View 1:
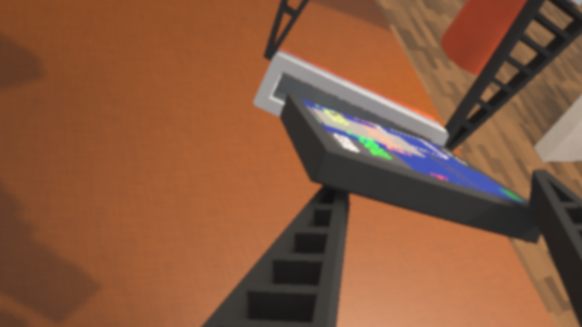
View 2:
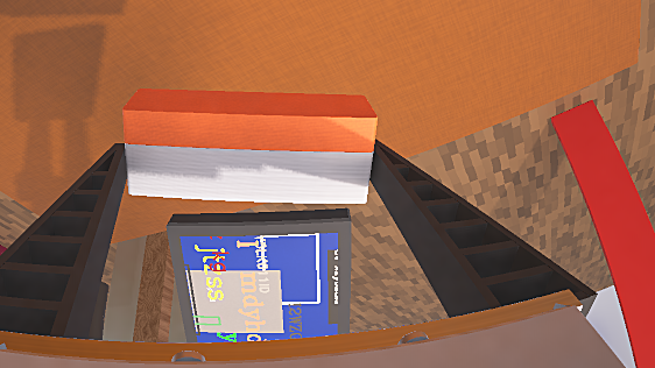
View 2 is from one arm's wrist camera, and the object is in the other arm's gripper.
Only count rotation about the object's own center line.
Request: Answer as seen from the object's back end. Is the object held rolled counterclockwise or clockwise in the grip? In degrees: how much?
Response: 21° clockwise
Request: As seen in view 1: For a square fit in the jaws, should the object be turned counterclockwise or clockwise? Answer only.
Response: counterclockwise
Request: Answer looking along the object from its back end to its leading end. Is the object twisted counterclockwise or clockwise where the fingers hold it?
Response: clockwise
